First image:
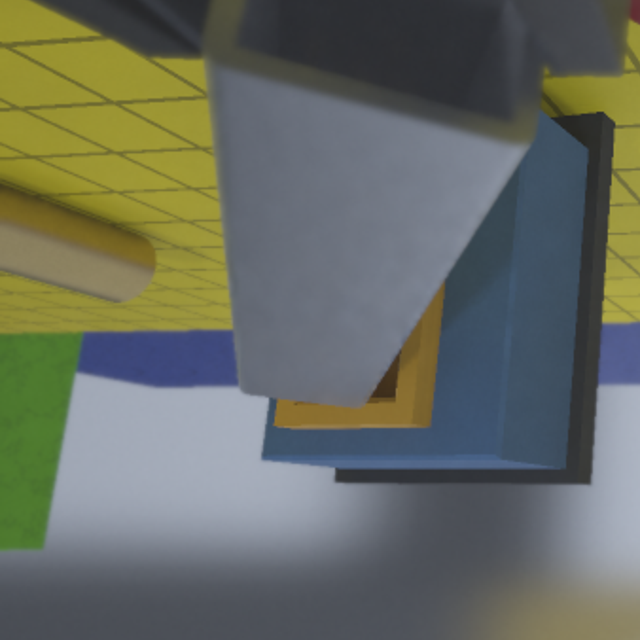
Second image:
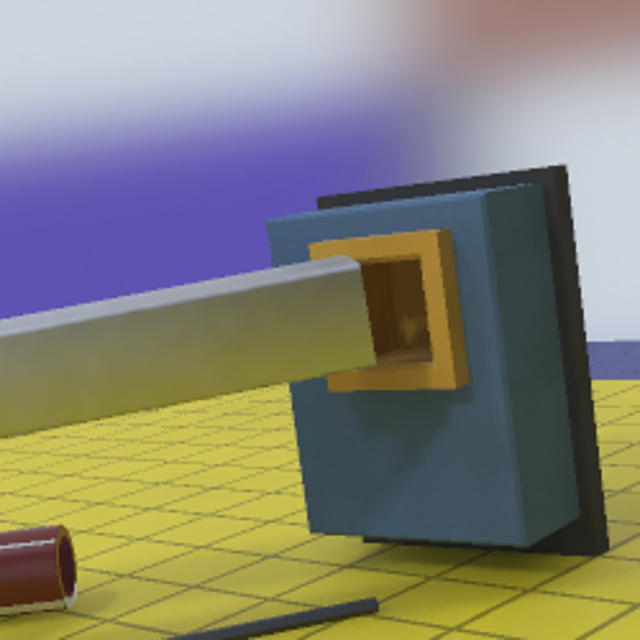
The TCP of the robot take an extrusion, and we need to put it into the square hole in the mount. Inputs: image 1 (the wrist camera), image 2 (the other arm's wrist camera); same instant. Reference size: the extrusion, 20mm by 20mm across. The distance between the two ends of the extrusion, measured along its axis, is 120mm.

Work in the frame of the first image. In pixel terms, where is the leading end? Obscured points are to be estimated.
(313, 347)
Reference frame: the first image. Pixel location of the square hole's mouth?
(350, 343)
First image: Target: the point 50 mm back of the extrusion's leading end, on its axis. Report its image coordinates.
(332, 268)
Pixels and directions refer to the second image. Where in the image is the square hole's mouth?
(380, 314)
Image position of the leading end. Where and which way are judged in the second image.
(359, 309)
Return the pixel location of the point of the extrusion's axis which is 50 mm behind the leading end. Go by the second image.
(103, 358)
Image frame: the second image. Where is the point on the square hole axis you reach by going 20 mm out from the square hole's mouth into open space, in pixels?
(320, 331)
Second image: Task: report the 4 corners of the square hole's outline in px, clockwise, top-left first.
(332, 267), (417, 259), (430, 363), (345, 366)
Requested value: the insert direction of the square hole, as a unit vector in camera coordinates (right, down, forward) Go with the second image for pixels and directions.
[0.62, -0.18, 0.76]
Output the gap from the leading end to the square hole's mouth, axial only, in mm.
7.9 mm
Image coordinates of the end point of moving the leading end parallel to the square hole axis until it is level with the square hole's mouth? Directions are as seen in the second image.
(381, 302)
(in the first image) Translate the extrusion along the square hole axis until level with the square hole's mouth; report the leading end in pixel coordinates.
(346, 355)
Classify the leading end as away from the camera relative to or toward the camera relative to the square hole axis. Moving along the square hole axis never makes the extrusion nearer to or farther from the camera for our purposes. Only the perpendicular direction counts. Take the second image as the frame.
toward
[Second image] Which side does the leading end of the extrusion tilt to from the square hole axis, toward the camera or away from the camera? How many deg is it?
toward, 45.5°
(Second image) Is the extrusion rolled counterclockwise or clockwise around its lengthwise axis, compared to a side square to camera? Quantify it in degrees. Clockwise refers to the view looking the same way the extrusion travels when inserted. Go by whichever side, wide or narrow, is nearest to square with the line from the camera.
clockwise, 8.6°
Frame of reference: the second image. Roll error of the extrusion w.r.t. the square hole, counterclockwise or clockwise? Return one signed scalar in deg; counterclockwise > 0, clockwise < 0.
-1.8
